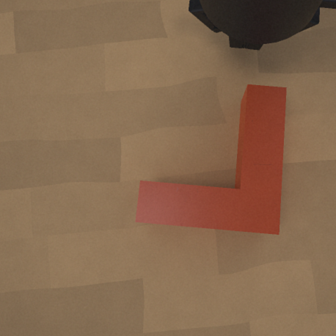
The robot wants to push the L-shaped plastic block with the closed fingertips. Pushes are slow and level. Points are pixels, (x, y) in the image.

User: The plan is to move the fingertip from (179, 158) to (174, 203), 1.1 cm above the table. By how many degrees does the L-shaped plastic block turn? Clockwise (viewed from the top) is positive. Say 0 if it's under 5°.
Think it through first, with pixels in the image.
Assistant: In the image, it goes mostly down.
The center of mass is at (230, 178).
The push's line passes left of the center of mass.
Pushing down, left of the center of mass, turns it counterclockwise.
Answer: -15
